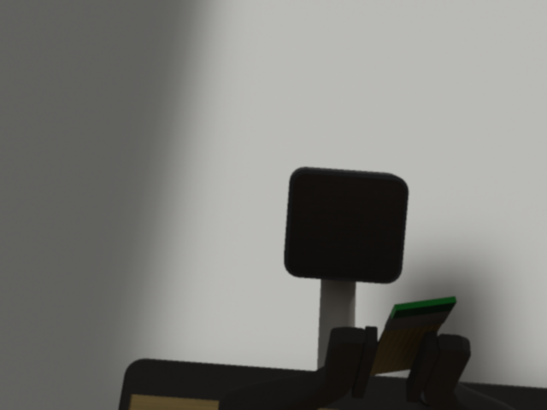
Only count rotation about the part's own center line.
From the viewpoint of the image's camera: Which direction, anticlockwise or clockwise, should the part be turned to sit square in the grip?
Clockwise
